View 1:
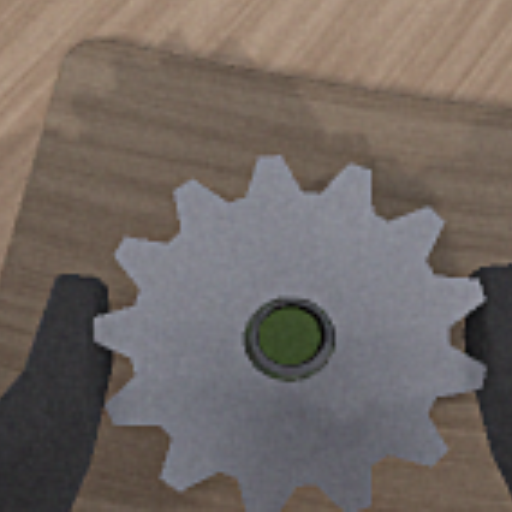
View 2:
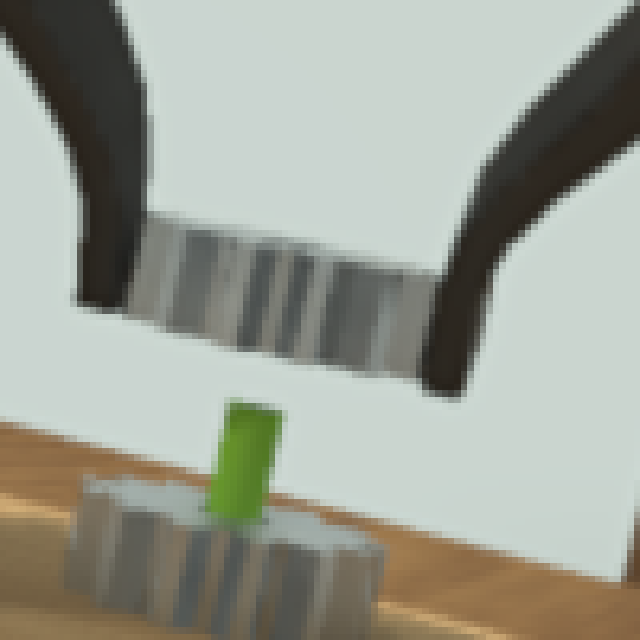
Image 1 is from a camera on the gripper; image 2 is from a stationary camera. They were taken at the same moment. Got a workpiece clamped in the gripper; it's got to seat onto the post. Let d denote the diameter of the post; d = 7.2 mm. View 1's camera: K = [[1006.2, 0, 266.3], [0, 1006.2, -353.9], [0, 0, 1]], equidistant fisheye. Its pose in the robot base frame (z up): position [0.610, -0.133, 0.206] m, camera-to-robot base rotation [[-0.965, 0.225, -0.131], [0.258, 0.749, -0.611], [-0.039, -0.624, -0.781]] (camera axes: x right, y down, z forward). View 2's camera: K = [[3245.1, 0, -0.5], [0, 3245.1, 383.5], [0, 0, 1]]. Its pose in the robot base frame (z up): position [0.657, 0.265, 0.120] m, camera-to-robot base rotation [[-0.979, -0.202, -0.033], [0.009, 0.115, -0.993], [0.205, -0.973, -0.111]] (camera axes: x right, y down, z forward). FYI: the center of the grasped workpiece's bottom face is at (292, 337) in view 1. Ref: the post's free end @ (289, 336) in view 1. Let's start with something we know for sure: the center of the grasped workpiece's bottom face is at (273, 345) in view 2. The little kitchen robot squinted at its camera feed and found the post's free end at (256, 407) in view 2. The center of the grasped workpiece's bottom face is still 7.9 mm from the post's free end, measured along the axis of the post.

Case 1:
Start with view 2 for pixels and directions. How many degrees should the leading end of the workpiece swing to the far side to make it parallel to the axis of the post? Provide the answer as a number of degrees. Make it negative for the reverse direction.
0
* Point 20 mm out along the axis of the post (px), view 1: (285, 338)
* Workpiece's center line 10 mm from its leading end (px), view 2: (291, 265)
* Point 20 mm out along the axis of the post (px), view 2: (291, 248)
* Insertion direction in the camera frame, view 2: [-0.20, 0.97, 0.11]
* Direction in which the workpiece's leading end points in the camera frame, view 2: [-0.20, 0.97, 0.11]
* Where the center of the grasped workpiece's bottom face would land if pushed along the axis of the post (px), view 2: (260, 407)
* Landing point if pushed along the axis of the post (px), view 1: (293, 336)

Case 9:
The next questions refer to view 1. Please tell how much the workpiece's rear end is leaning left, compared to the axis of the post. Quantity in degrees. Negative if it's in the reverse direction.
0
